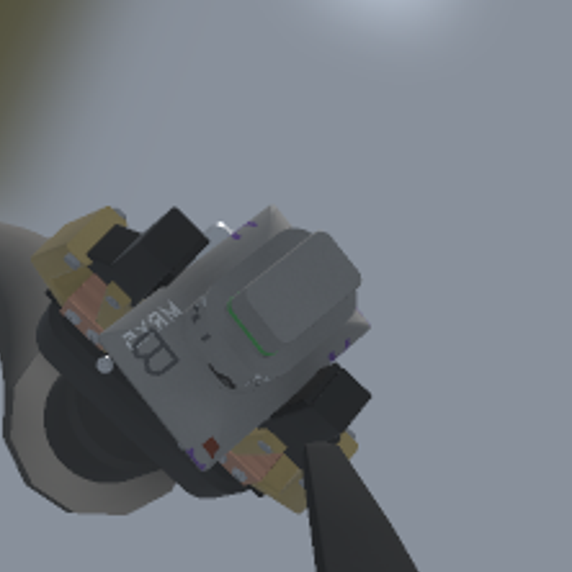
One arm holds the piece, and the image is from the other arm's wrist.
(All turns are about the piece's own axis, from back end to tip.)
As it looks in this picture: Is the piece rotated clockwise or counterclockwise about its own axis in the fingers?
clockwise
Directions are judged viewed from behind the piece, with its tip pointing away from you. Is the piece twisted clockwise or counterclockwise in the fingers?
counterclockwise
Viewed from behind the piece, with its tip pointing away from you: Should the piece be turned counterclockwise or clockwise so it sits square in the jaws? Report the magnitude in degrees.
clockwise, 9°
